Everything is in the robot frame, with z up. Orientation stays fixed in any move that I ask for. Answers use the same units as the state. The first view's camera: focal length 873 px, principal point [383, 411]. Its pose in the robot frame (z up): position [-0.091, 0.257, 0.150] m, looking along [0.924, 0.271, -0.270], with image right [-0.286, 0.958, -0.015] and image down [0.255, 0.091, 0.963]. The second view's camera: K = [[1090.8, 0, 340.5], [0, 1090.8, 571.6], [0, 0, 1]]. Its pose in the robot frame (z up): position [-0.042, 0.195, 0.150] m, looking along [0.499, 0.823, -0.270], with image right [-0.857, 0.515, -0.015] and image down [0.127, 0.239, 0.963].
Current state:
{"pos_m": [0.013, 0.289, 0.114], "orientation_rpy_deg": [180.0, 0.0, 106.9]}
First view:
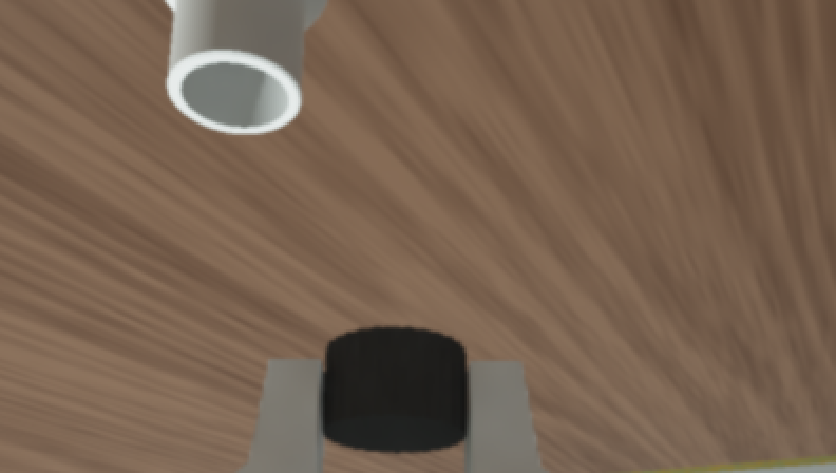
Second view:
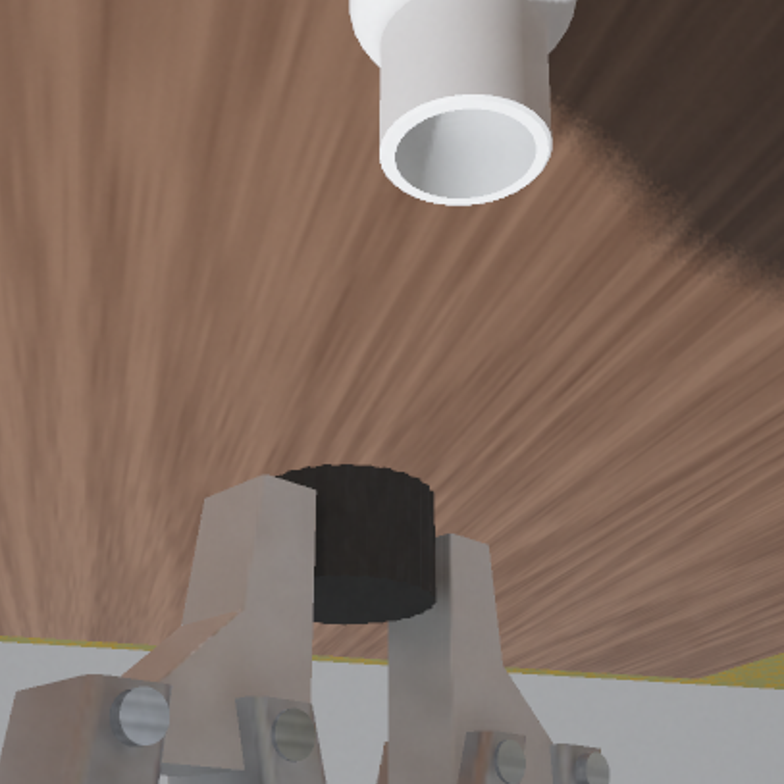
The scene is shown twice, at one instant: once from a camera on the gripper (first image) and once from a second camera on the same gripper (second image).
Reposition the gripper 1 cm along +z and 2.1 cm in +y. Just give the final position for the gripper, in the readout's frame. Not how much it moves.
[0.013, 0.310, 0.124]
